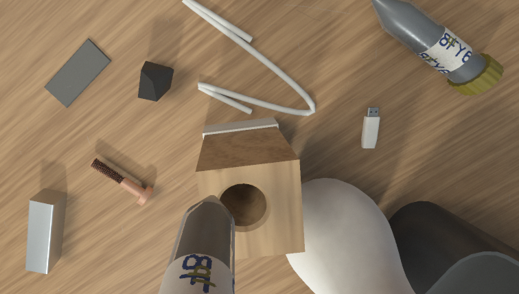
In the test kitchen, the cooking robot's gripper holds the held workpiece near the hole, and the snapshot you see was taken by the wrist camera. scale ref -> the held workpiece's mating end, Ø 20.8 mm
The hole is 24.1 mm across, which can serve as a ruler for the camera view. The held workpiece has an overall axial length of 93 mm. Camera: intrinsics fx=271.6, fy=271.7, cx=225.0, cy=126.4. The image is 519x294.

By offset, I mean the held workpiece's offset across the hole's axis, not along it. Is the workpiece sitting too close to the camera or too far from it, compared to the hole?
Too close

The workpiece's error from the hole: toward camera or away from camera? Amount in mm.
Toward camera, 9.1 mm.

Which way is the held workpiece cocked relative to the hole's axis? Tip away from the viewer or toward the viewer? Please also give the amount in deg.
0.2° toward

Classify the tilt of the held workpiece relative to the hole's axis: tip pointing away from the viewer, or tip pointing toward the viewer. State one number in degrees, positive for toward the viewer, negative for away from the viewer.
+0.2

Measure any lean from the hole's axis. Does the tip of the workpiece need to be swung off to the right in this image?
No.

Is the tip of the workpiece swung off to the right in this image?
Yes.
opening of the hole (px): (242, 207)
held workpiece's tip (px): (212, 200)
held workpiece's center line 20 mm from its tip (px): (207, 227)
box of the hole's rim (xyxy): [218, 185, 267, 228]
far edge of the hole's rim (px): (242, 228)
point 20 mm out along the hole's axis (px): (245, 234)
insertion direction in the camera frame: [0.00, -0.27, 0.96]
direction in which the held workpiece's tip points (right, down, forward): [0.04, -0.27, 0.96]
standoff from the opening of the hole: 7.9 mm
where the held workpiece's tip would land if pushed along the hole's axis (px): (213, 191)
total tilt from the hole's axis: 2.1°
